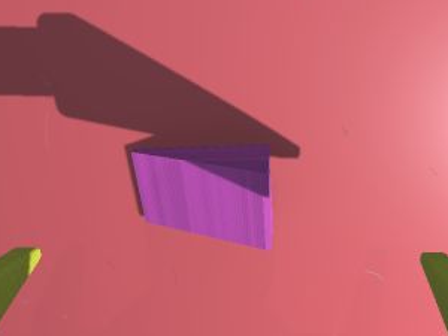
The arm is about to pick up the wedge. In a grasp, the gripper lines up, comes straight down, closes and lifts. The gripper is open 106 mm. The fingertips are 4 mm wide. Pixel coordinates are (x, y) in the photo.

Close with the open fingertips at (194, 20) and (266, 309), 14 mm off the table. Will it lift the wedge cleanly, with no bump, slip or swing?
Yes
